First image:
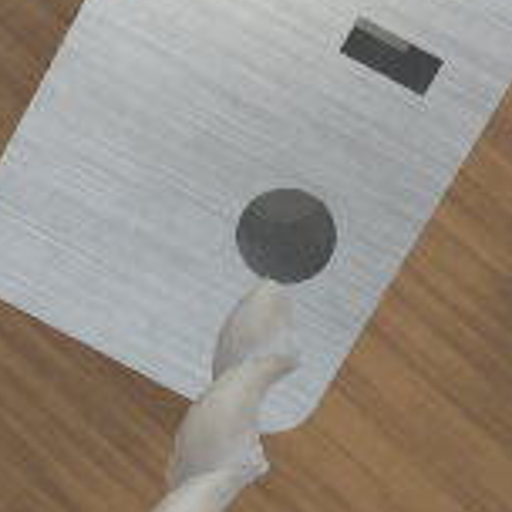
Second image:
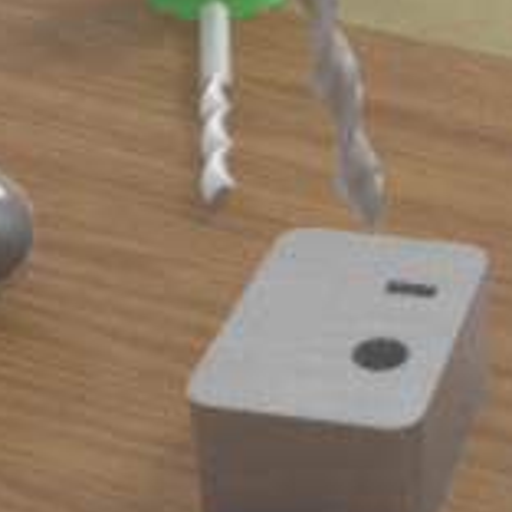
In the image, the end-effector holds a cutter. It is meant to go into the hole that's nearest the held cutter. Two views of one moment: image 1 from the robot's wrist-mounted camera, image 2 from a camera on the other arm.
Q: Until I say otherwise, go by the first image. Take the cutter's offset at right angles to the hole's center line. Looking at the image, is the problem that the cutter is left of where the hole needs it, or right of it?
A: It's left of it.

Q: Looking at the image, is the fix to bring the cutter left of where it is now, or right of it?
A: The fix is to bring it right.

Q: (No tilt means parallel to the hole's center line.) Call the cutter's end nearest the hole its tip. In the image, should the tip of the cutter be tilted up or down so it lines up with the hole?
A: down

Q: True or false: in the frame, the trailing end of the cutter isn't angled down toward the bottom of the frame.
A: False

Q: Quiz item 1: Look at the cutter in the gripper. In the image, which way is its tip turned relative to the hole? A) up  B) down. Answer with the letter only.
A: A

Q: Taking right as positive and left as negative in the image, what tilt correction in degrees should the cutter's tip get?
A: -9°
